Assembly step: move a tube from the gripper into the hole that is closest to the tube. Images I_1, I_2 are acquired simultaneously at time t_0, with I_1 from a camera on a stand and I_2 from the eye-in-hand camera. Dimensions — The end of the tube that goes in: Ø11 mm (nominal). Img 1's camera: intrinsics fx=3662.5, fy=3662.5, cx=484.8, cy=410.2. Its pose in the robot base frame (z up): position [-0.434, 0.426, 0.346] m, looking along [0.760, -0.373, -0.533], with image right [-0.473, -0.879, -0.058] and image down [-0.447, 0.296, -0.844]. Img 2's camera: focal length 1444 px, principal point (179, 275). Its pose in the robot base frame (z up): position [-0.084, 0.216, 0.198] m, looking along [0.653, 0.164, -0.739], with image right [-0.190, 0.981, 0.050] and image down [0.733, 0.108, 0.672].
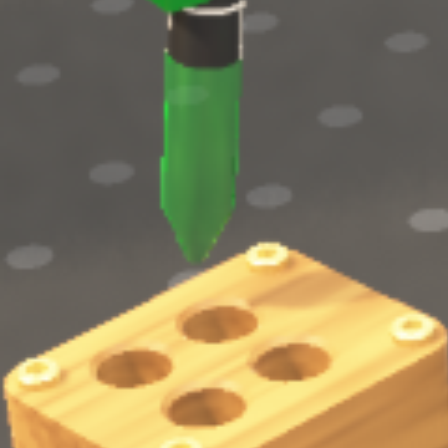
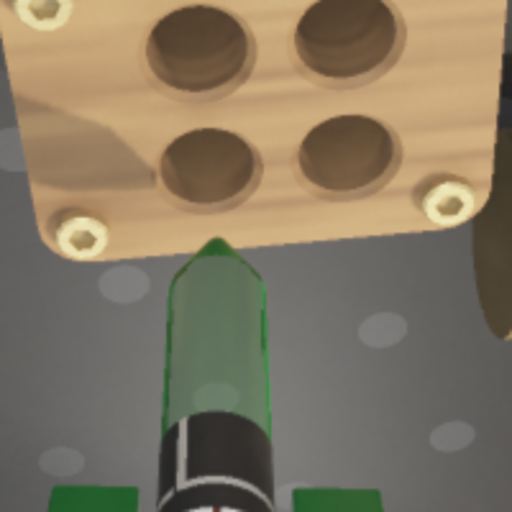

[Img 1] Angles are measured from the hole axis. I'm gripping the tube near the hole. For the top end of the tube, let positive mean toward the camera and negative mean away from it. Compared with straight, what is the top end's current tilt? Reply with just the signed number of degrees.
4
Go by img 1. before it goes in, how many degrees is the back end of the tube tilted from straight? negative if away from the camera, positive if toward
+4°
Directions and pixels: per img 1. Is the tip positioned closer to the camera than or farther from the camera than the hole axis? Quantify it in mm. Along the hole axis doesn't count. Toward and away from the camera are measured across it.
2.9 mm farther
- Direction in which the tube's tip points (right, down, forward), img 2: [0.03, -0.57, 0.82]
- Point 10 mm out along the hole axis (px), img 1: (213, 263)
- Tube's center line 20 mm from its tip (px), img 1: (200, 147)
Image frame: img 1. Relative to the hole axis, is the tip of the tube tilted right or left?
Left
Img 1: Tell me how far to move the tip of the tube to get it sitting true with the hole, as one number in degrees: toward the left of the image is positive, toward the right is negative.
-8°
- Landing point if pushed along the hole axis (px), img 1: (202, 312)
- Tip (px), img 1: (195, 258)
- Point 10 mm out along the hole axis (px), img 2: (212, 224)
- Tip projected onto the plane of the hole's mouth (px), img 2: (212, 195)
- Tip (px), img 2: (217, 246)
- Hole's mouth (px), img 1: (219, 319)
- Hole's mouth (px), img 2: (207, 171)
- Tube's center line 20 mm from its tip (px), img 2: (216, 350)
